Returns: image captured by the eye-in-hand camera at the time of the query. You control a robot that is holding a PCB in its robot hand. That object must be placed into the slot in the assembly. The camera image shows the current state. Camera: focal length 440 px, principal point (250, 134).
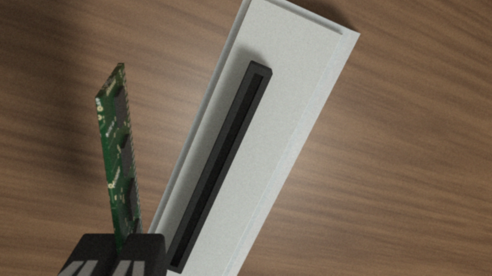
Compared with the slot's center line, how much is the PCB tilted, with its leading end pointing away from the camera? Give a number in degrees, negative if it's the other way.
-1
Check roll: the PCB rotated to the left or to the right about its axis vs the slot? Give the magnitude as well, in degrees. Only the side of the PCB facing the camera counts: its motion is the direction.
Left, 23°
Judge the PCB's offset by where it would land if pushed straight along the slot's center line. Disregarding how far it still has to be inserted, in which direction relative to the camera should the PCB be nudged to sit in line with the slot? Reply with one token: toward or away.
away
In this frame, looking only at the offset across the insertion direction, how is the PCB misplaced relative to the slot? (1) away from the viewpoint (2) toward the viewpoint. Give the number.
2
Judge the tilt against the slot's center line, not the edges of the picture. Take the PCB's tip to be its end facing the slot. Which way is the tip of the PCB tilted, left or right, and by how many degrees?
Left, 7 degrees
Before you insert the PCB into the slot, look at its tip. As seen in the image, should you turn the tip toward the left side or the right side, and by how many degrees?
The right side, 7 degrees
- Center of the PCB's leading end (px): (137, 198)
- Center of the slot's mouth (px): (212, 178)
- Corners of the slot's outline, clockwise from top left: (254, 73), (263, 77), (177, 267), (169, 264)
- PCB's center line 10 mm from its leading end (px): (132, 216)
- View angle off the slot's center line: 26°
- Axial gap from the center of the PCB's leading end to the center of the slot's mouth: 32.4 mm
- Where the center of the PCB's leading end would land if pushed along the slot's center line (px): (156, 159)
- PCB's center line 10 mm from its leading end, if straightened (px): (129, 214)
